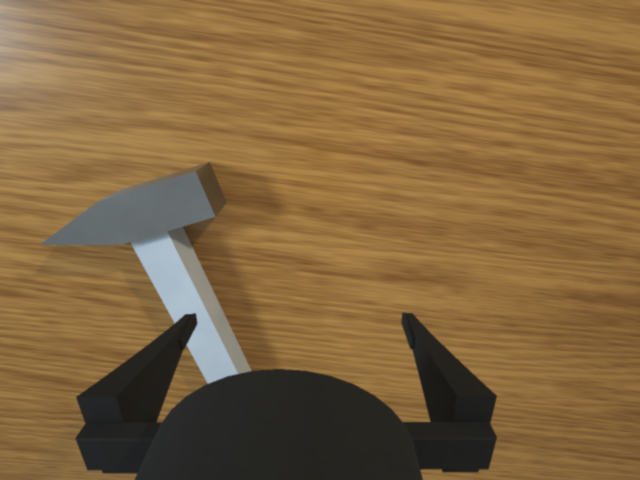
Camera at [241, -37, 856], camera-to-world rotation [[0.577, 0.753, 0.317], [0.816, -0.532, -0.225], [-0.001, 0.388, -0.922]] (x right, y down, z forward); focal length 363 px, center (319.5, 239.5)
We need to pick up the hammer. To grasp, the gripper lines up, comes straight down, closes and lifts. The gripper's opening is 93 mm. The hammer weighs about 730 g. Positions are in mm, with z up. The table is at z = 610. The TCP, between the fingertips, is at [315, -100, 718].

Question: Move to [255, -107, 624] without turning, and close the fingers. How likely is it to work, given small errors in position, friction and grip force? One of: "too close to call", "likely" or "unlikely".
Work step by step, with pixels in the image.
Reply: Open fingertips: [171, 173] and [315, 173]
Their height above the table: 14 mm
Way in: a finger hits the hammer at [161, 183].
Answer: unlikely

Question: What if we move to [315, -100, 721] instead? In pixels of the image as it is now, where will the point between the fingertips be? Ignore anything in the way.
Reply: [298, 321]

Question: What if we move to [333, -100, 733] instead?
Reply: [322, 367]

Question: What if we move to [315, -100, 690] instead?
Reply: [302, 286]

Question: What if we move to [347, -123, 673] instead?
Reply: [304, 328]

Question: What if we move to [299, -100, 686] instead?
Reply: [284, 261]

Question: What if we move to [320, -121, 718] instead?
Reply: [270, 346]

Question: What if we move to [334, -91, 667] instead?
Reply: [335, 283]
